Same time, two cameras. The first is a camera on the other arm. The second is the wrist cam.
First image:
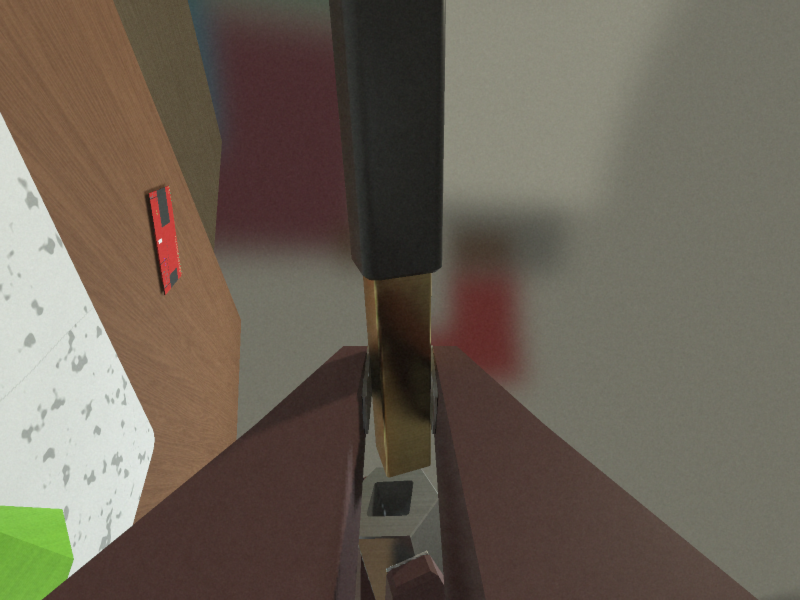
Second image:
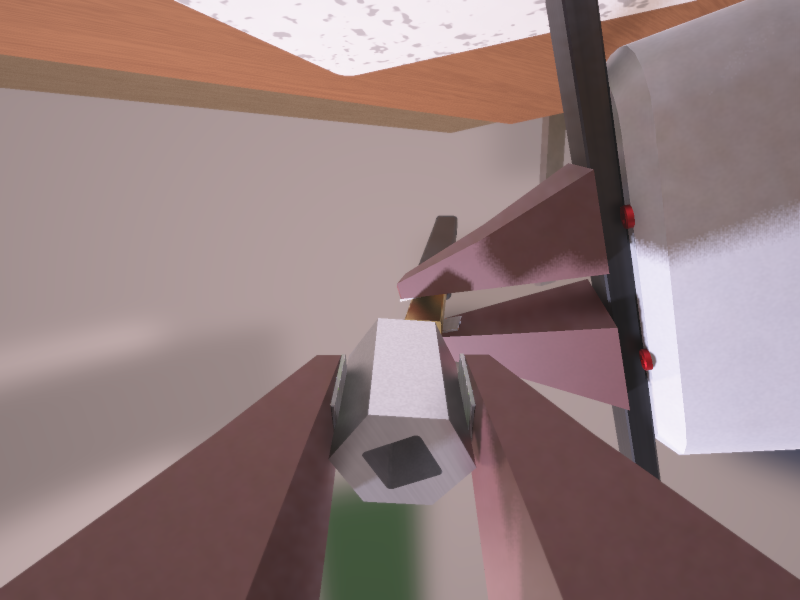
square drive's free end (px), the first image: (402, 454)
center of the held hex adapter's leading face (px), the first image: (390, 497)
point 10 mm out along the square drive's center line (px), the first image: (403, 487)
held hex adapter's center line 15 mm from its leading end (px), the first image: (403, 544)
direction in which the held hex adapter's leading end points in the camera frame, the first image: [-0.20, -0.93, -0.31]
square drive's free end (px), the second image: (422, 337)
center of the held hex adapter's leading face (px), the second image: (402, 358)
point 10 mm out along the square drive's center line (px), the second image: (417, 356)
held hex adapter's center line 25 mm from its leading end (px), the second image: (402, 454)
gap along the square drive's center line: 15.5 mm
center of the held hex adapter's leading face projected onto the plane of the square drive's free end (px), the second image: (411, 327)
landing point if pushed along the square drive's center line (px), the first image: (387, 447)

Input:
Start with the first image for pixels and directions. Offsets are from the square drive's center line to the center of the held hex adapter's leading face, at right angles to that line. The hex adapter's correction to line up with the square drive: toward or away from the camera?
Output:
Toward

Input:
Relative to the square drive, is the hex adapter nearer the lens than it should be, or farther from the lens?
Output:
Farther

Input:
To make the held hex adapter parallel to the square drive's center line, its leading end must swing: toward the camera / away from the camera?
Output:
toward

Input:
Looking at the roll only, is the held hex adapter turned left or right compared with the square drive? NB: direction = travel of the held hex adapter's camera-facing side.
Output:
left

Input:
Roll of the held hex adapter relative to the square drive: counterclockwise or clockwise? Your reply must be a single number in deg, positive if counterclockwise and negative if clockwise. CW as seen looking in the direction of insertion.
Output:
25

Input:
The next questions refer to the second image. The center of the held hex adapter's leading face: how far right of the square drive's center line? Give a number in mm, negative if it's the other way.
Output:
-3.2

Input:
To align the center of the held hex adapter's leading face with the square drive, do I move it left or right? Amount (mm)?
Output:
right, 3.2 mm
